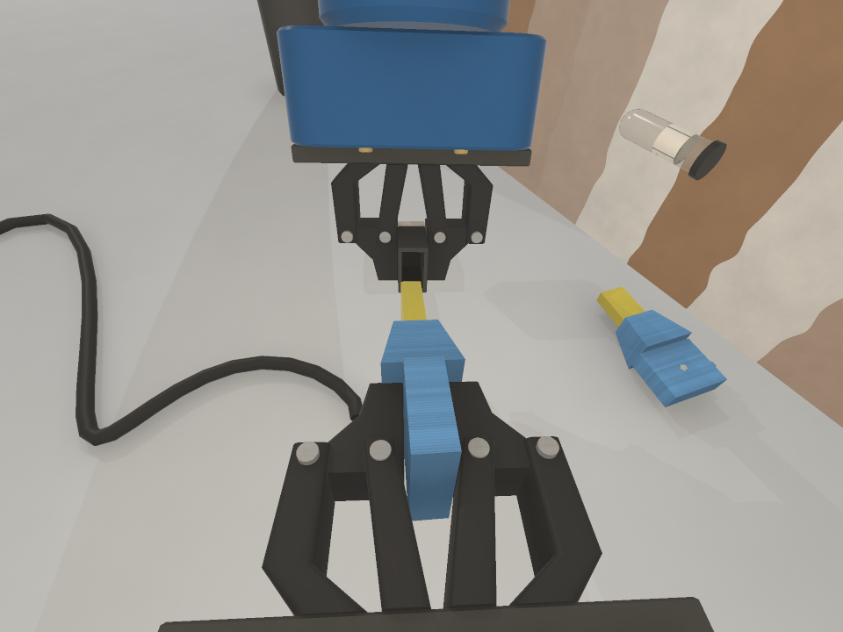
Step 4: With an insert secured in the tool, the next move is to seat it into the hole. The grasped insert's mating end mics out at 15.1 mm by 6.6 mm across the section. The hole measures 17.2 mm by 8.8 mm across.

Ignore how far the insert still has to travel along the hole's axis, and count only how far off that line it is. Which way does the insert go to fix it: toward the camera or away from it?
Away from the camera, 2.5 mm.
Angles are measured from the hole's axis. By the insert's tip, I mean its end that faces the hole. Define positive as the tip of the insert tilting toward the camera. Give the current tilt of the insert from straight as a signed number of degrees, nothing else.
6
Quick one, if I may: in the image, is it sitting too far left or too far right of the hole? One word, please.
left
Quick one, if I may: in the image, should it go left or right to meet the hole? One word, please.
right
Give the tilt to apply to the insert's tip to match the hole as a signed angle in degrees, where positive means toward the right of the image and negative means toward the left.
+2°
